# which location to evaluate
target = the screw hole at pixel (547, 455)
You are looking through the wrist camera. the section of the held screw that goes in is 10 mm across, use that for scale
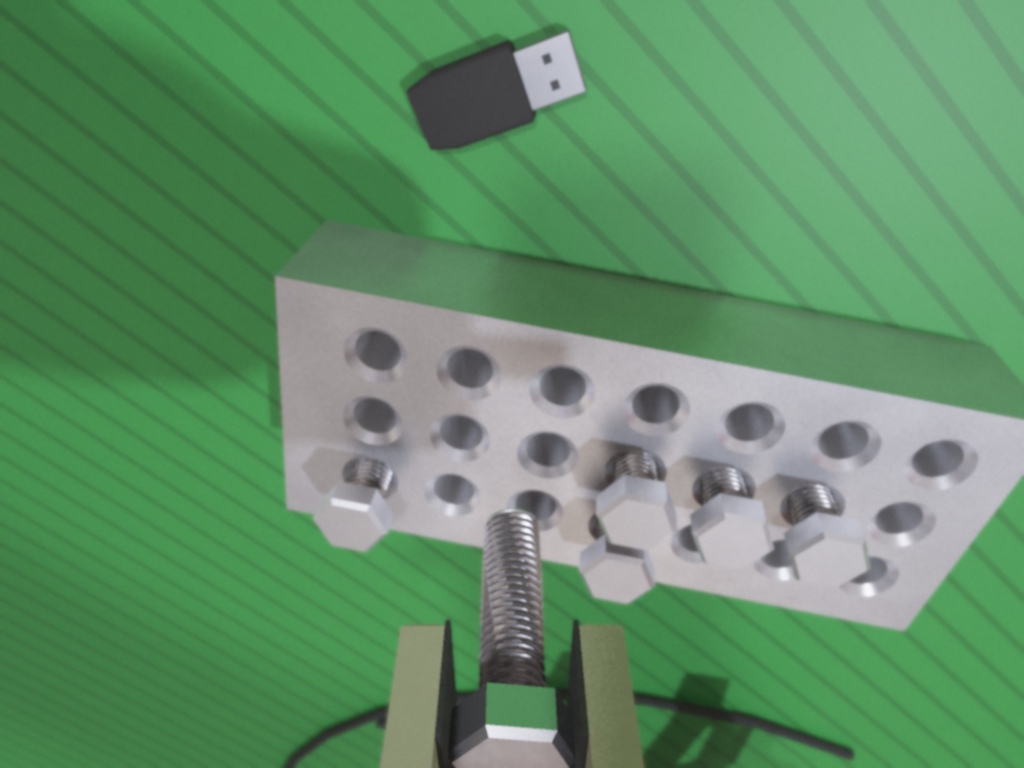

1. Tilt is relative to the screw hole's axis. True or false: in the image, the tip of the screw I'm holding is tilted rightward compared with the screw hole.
False
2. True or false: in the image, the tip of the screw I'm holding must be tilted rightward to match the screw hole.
True
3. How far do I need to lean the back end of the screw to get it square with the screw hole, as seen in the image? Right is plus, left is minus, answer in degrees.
-7°
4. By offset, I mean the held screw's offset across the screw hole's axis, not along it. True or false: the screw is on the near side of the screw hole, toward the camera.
True
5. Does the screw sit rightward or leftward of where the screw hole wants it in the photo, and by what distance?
Leftward, 5.0 mm
